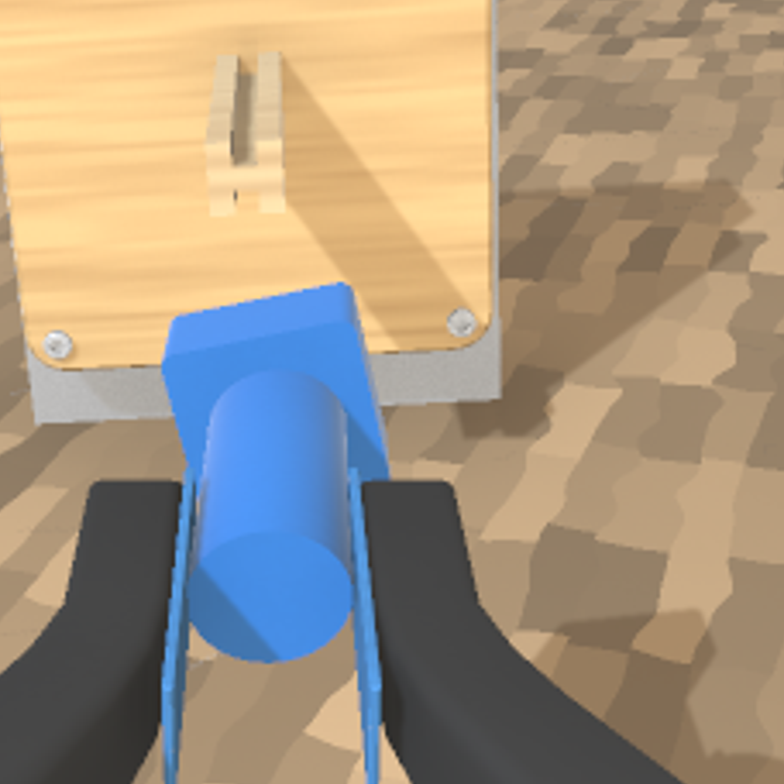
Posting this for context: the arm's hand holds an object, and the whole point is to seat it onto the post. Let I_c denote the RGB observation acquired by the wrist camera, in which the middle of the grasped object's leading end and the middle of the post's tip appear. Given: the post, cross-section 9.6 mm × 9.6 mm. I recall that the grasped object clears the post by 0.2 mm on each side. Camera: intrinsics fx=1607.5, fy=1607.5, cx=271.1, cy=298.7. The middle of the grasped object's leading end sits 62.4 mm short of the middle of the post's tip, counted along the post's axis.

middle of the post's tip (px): (245, 178)
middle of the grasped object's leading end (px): (279, 381)
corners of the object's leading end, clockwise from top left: (167, 316), (351, 278), (389, 445), (211, 479)
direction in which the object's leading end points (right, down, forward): [0.03, -0.37, 0.93]
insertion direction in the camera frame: [0.00, -0.37, 0.93]
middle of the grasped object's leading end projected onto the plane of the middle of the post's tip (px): (277, 178)

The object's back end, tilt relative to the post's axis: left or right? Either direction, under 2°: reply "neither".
neither

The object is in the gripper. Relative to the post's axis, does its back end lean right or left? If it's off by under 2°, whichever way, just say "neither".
neither

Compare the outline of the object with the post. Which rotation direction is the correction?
Clockwise

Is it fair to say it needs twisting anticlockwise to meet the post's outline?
No

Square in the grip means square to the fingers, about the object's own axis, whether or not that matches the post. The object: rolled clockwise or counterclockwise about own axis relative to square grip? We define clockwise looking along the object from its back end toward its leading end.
counterclockwise

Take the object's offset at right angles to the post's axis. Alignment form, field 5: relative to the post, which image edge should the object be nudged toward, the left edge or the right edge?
Left edge
